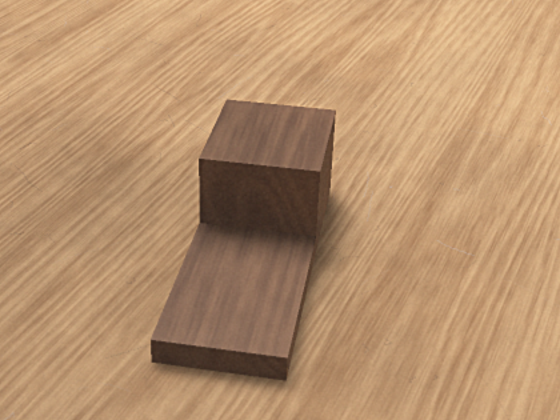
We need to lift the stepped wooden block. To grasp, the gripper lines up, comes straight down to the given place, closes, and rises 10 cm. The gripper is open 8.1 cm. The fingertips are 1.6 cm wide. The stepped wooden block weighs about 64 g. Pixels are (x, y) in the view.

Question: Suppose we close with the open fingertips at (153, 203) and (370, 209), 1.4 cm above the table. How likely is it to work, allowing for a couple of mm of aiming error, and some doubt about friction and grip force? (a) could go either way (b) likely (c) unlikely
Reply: b
